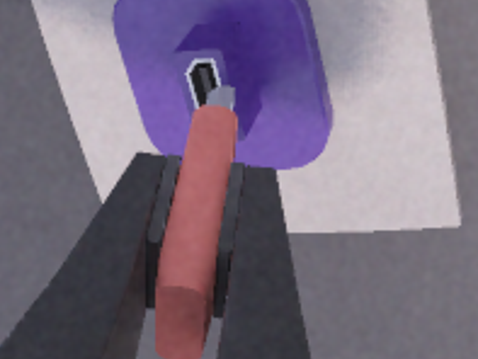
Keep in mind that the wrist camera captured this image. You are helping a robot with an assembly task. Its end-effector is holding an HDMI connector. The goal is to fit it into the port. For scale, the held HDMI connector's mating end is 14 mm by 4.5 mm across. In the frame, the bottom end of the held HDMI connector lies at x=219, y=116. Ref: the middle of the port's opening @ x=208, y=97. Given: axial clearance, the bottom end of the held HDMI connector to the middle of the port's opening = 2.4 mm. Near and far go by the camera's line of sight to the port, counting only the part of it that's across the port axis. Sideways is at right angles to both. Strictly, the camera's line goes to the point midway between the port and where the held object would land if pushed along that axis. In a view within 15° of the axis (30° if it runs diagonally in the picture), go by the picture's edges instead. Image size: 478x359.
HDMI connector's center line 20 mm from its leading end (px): x=204, y=194
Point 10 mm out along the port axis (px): x=188, y=127
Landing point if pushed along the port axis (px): x=224, y=109

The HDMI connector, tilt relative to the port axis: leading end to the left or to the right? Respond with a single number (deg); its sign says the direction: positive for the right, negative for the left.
-13

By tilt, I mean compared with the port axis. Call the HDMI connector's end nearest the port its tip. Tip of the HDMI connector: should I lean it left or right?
Right.

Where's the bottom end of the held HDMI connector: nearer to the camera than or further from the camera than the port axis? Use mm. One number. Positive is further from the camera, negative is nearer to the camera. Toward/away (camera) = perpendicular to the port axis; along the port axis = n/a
0.4

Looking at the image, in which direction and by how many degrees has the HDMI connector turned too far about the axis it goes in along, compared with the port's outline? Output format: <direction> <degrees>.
clockwise 19
